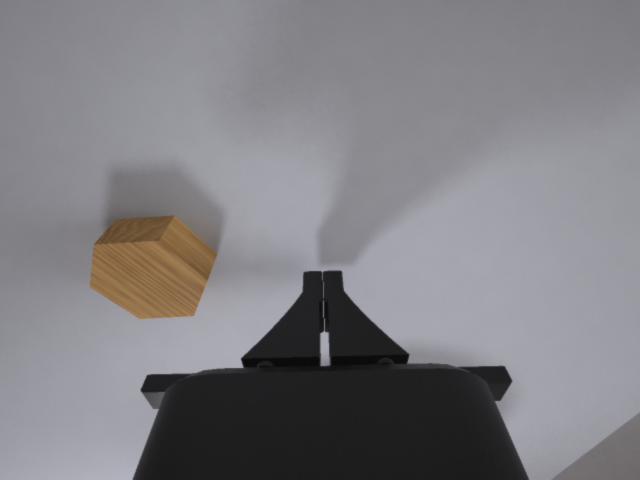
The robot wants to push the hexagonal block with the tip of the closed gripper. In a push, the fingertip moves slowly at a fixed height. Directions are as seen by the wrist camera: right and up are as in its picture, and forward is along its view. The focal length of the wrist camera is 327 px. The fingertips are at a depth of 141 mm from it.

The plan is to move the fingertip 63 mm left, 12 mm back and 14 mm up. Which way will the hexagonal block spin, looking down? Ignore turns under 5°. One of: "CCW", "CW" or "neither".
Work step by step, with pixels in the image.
The push goes from (323, 286) to (163, 255).
In the image, it goes mostly left.
The center of mass is at (156, 269).
The push's line passes above the center of mass.
Pushing left, above the center of mass, turns it counterclockwise.
Answer: CCW
